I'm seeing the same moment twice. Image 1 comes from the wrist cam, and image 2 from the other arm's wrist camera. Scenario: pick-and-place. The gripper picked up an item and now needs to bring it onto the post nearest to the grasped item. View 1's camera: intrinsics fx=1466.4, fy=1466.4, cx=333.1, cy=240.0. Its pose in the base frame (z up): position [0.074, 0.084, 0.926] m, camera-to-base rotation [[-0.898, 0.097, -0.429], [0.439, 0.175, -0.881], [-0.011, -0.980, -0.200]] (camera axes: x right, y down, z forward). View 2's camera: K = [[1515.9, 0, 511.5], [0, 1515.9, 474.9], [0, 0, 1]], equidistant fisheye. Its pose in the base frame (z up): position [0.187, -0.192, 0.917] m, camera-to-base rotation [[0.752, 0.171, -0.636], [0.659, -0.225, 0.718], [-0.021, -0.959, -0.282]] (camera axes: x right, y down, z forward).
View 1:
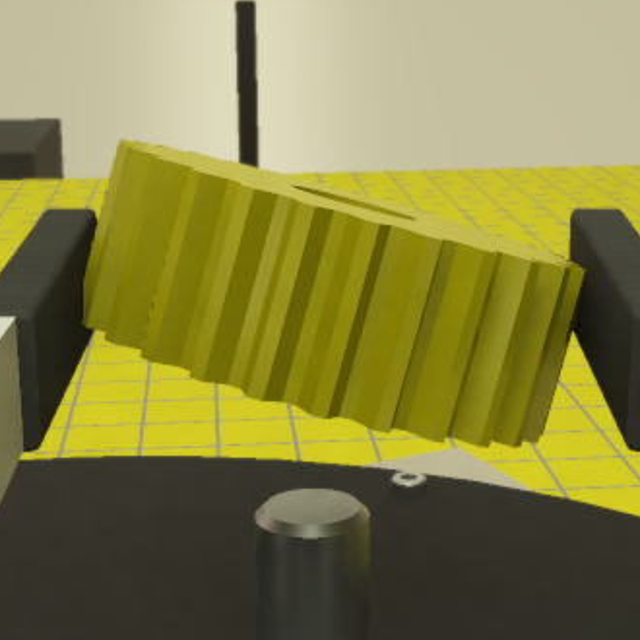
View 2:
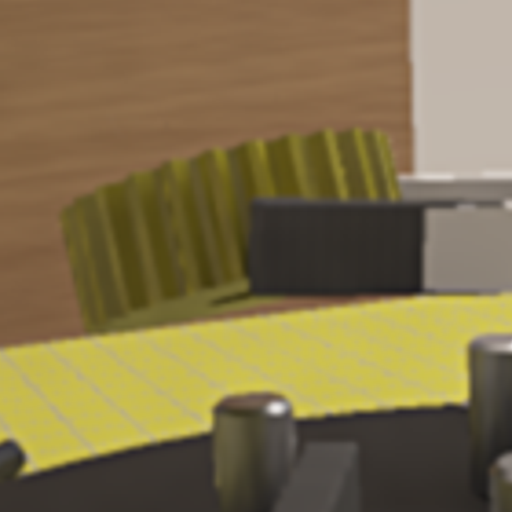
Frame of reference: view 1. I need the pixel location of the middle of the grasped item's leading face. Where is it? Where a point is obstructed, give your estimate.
(309, 366)
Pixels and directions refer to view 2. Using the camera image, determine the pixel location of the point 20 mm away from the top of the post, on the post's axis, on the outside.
(243, 268)
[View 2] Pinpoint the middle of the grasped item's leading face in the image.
(251, 294)
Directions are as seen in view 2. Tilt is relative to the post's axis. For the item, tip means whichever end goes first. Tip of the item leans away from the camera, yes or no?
No
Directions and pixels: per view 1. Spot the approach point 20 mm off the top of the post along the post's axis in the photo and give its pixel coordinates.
(309, 328)
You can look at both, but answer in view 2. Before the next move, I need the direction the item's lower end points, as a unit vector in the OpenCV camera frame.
[0.23, 0.97, 0.07]
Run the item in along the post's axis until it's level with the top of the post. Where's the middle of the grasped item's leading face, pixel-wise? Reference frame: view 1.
(311, 509)
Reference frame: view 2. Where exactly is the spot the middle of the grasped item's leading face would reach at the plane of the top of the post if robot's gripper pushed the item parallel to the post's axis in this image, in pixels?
(257, 398)
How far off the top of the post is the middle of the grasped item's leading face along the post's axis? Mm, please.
16 mm
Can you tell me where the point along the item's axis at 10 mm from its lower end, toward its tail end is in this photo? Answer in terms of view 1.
(334, 276)
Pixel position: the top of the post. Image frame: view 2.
(251, 399)
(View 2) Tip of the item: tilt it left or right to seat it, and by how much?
Left by 10°
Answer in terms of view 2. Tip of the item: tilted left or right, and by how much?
Right by 10°
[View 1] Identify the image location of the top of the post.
(312, 506)
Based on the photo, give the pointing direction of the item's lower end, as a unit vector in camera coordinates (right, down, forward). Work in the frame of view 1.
[-0.26, 0.96, 0.08]
